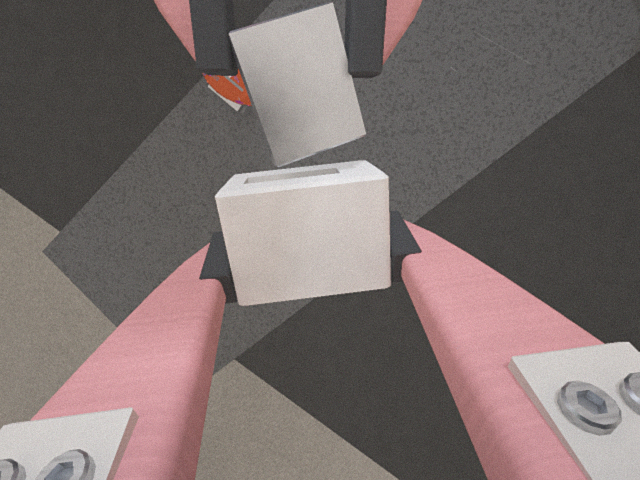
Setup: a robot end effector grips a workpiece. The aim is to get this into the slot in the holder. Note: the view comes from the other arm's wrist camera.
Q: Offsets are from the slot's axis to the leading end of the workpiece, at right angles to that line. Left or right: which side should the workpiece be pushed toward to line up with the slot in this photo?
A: left
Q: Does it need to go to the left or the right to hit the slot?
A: left
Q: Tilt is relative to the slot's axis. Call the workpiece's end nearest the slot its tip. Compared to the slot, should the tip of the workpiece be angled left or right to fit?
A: Left.
